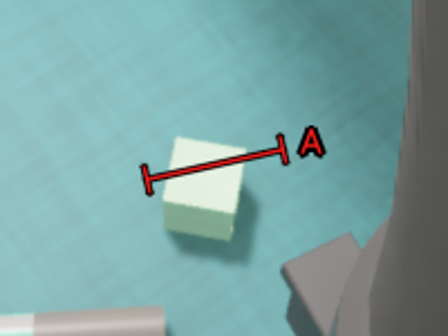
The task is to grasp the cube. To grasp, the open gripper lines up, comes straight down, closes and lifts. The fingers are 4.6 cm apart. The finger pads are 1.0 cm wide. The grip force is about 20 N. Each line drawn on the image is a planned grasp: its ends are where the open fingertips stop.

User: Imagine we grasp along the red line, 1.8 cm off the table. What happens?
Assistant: It's held firmly, and lifts cleanly.
